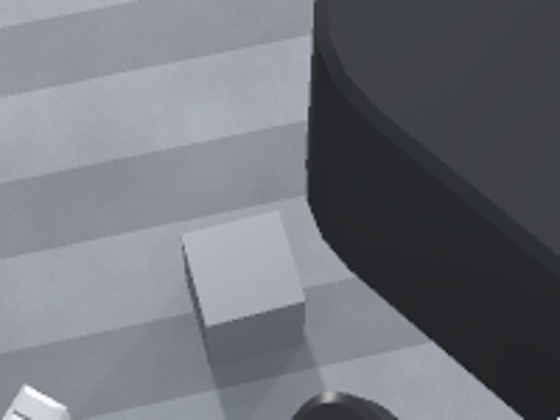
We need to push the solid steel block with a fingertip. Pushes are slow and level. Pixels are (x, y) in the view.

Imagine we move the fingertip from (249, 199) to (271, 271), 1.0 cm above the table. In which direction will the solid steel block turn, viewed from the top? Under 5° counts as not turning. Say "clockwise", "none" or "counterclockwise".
clockwise
